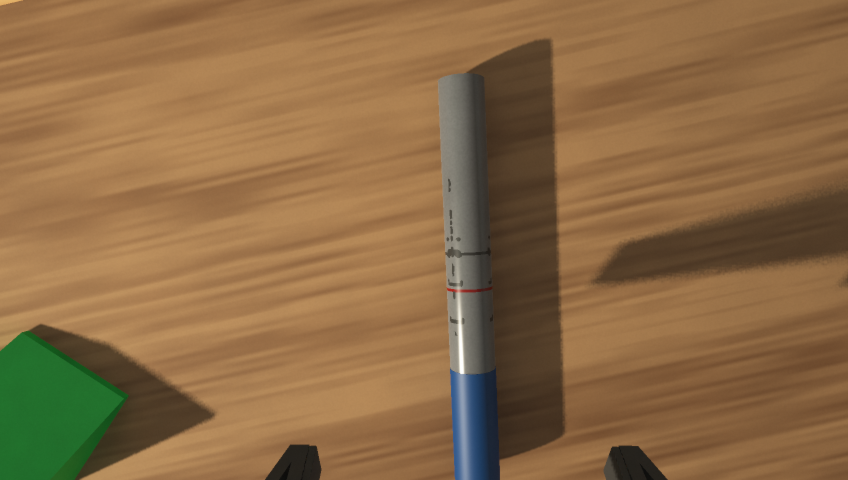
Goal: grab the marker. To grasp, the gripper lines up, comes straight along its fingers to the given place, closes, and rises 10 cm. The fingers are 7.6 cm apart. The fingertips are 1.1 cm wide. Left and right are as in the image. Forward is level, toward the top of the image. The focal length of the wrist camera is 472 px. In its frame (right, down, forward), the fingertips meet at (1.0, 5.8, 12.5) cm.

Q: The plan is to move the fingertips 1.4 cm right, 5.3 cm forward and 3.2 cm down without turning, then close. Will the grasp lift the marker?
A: No.

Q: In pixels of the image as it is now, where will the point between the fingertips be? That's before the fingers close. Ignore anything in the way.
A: (497, 248)
